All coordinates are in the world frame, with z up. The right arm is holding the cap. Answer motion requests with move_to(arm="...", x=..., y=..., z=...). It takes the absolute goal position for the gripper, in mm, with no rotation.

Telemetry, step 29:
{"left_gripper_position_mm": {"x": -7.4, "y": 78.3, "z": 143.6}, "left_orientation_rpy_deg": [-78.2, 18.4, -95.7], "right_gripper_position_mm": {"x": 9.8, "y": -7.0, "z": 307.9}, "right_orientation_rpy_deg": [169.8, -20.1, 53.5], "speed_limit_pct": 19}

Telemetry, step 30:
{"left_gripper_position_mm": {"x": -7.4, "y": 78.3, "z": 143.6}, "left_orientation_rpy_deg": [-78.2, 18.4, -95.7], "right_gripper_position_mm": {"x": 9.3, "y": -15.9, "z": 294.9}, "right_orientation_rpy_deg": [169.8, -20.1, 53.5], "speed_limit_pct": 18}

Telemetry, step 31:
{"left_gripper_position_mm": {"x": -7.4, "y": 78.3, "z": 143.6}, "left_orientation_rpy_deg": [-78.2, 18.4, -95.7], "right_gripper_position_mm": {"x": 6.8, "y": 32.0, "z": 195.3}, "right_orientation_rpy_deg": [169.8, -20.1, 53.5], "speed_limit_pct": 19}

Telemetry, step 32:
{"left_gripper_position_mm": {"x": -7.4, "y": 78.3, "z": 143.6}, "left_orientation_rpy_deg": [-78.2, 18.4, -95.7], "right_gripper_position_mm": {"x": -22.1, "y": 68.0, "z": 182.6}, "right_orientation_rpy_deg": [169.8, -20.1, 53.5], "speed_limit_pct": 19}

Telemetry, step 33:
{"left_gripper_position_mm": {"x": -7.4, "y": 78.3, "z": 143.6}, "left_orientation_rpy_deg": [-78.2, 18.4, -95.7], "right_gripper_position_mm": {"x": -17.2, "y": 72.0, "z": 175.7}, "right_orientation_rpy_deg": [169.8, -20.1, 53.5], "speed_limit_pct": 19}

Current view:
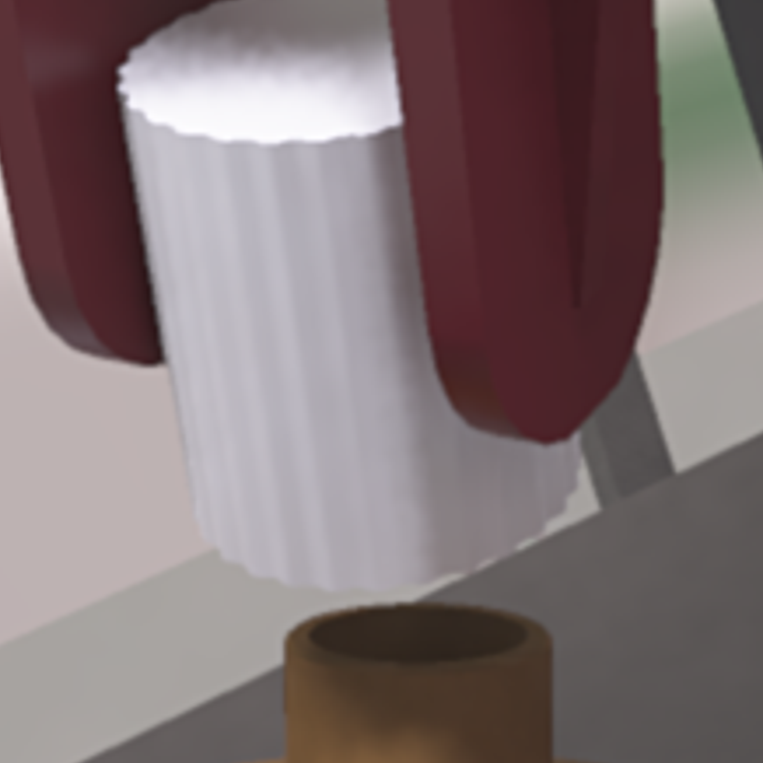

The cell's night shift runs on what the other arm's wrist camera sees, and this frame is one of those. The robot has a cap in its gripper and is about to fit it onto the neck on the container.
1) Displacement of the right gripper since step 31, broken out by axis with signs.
{"x": -24.0, "y": 40.0, "z": -19.6}
